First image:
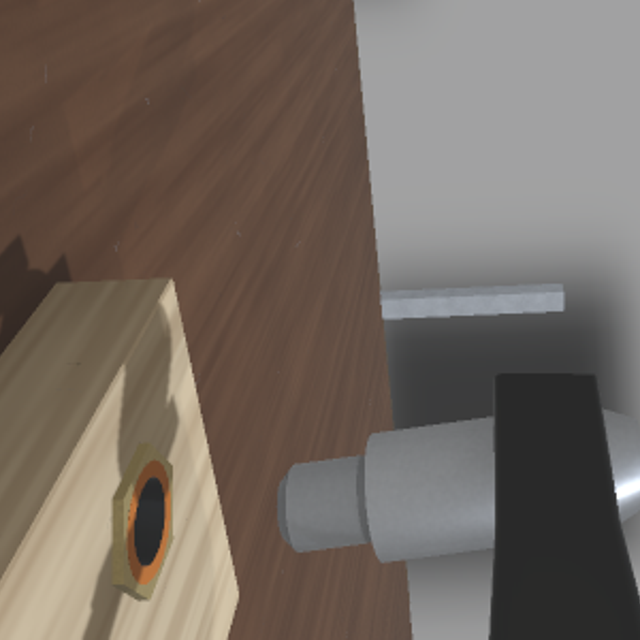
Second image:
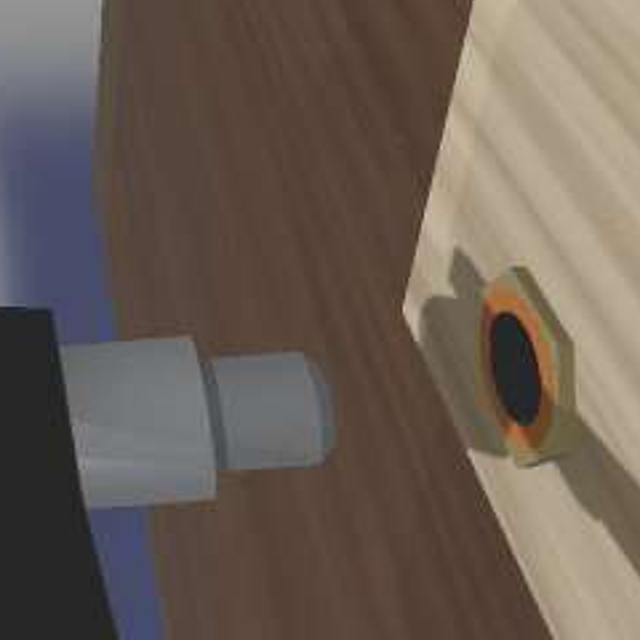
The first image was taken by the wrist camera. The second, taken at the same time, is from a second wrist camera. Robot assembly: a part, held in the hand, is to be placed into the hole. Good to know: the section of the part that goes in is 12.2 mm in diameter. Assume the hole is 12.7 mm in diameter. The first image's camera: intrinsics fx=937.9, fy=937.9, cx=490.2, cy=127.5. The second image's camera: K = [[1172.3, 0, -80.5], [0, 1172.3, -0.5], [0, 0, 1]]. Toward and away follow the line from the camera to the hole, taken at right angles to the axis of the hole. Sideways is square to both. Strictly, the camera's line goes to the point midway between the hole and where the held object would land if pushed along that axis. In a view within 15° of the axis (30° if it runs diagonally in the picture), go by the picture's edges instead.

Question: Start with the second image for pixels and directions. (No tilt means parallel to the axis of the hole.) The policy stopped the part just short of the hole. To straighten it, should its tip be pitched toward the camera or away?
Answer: Its tip should be pitched away from the camera.

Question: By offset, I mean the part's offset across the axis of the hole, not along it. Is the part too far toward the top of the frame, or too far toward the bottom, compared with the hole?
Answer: Too far toward the bottom

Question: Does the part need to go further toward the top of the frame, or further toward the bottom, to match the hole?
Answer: Further toward the top

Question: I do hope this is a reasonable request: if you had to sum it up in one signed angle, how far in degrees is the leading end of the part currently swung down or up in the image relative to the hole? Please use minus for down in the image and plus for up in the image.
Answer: +3°
